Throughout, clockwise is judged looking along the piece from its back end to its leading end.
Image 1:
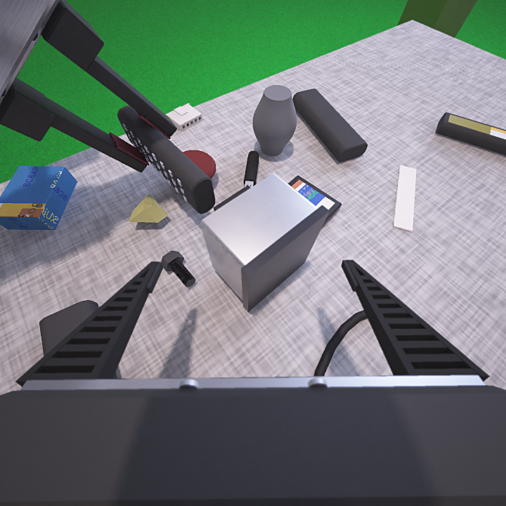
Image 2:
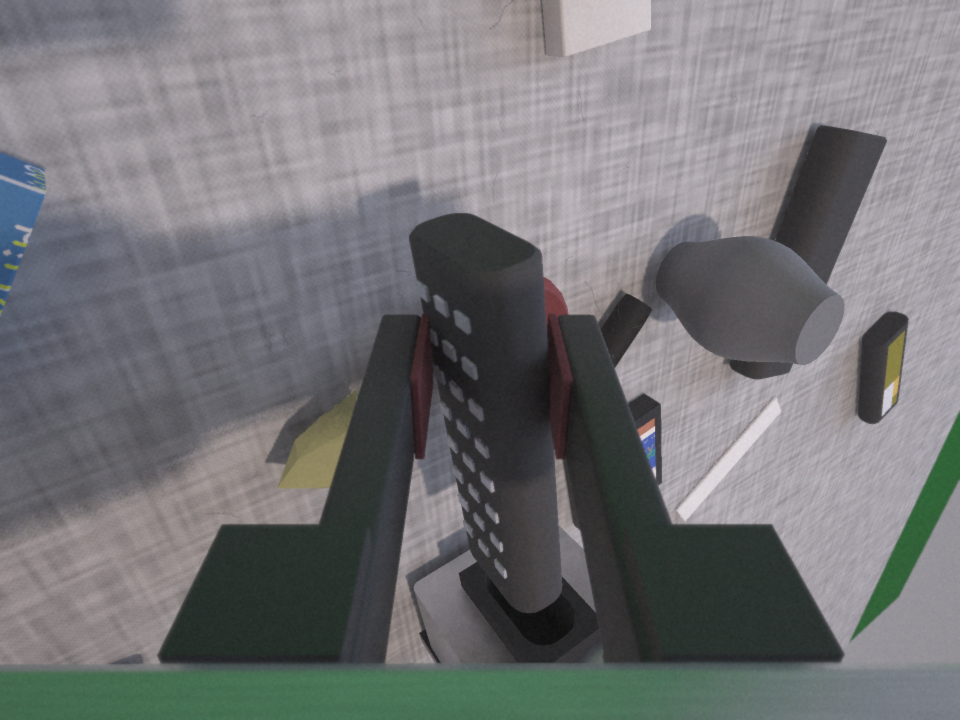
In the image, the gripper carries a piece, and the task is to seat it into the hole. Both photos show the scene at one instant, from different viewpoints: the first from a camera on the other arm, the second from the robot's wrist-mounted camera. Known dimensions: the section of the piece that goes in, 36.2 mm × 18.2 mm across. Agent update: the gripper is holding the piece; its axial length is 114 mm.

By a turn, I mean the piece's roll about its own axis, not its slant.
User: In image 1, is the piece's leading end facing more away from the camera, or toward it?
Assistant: toward
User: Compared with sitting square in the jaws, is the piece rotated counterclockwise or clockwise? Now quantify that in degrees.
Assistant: counterclockwise, 32 degrees
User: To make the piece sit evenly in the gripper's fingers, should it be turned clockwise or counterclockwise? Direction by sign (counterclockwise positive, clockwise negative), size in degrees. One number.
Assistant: -32
